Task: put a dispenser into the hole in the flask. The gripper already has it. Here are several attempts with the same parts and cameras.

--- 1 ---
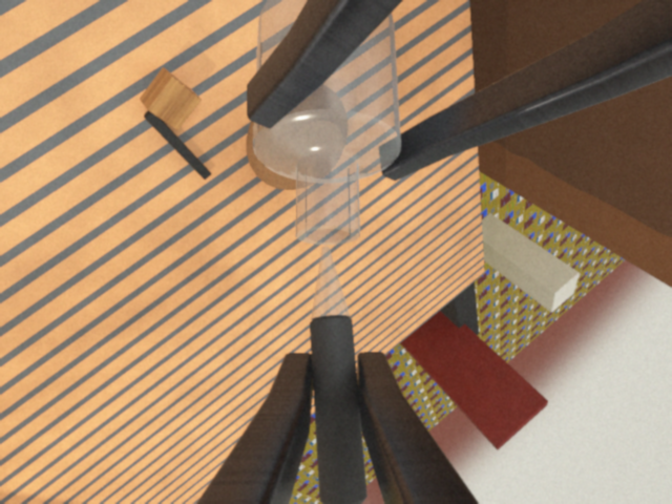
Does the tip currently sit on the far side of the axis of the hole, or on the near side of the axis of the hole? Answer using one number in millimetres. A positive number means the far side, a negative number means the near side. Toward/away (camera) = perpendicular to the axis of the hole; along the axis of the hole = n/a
2.4

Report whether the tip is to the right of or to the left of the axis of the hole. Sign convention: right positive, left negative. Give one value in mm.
-0.8

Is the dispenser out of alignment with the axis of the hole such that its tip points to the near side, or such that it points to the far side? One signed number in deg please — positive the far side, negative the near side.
1.8
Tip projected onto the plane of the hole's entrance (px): [325, 238]

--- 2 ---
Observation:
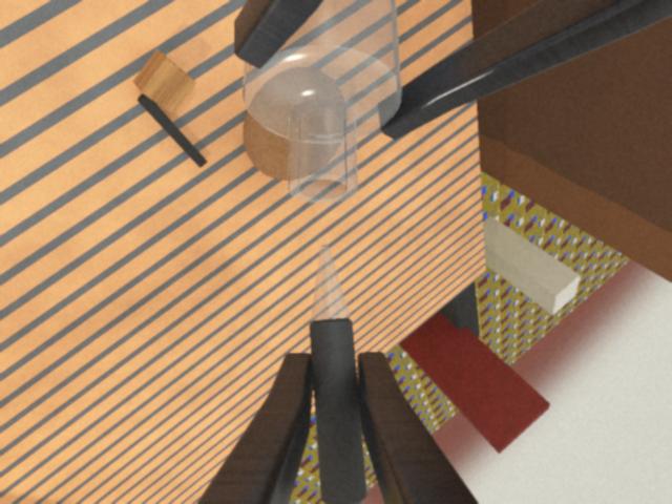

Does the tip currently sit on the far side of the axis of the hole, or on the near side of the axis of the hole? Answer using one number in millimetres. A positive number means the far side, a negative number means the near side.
10.9

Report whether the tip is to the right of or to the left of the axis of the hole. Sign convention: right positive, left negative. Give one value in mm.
0.4

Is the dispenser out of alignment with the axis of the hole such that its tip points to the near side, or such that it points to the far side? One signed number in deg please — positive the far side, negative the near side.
-5.4
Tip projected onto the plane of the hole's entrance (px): [324, 205]

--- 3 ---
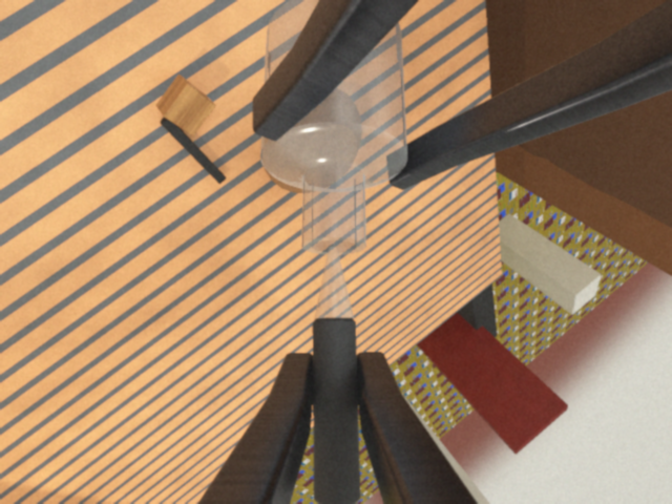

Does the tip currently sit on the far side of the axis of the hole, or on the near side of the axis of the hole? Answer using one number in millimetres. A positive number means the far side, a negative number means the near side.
-1.8

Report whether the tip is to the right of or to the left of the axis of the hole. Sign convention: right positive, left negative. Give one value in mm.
-0.3

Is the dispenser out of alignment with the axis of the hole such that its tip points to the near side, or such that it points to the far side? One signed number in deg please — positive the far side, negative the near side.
-2.8
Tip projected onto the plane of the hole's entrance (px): [332, 245]

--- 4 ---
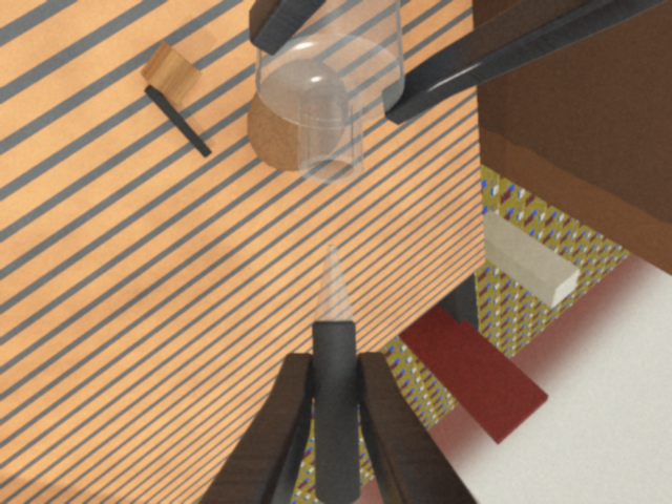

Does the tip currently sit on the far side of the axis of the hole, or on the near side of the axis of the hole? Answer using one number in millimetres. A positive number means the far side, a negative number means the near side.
2.2

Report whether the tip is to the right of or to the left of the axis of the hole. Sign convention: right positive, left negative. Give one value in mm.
0.0

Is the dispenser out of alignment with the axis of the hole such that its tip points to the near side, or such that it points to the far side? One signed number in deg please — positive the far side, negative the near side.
-8.8
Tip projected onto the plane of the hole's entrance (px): [330, 173]

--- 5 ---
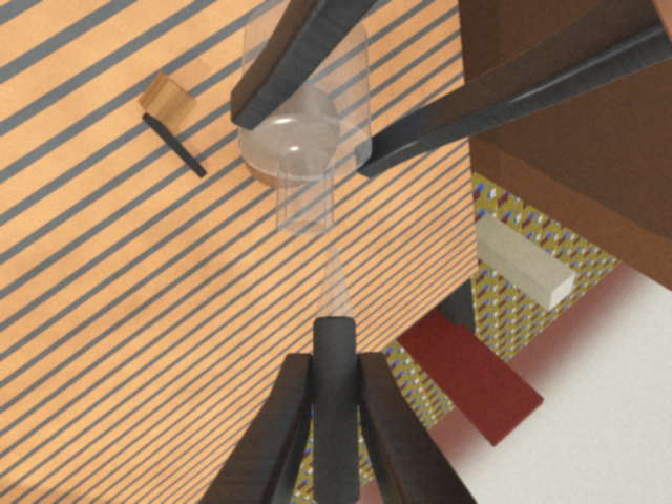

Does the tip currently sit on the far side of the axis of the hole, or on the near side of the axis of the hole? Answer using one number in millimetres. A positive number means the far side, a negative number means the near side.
-12.0

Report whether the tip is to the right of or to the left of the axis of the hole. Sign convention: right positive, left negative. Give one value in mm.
8.9

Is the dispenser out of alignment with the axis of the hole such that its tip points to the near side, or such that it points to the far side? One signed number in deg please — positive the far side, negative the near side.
0.0
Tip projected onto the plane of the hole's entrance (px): [333, 214]

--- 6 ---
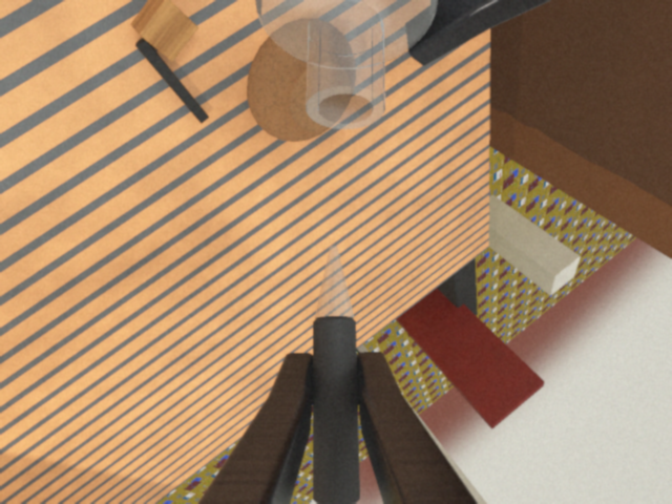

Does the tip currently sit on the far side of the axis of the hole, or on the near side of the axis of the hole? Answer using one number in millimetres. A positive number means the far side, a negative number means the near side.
31.2

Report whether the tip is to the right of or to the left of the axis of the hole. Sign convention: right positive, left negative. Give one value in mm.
-2.8

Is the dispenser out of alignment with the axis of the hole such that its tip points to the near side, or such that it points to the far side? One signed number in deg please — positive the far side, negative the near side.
2.3
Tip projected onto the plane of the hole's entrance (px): [334, 164]

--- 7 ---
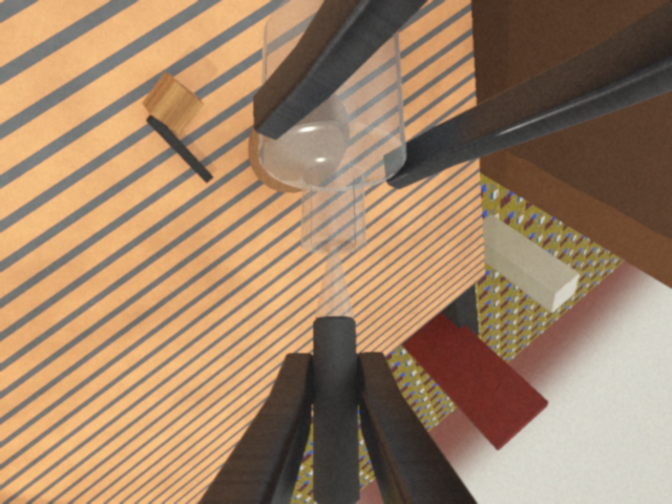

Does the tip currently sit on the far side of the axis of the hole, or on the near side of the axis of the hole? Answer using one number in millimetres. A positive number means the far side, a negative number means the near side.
0.0

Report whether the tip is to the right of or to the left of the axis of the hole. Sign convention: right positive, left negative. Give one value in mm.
0.0

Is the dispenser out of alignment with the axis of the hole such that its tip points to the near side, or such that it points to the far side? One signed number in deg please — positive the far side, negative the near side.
0.0
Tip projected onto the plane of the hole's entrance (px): [333, 246]
